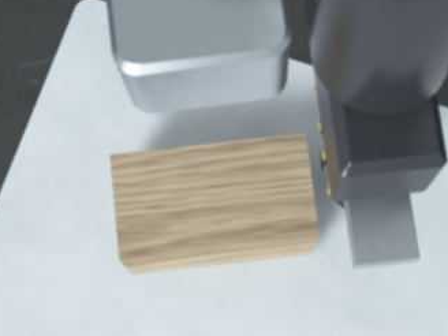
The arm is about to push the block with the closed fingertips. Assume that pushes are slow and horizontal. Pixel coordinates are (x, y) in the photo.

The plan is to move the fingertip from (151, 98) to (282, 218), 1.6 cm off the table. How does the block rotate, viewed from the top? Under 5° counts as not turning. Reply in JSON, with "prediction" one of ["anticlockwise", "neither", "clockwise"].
{"prediction": "clockwise"}
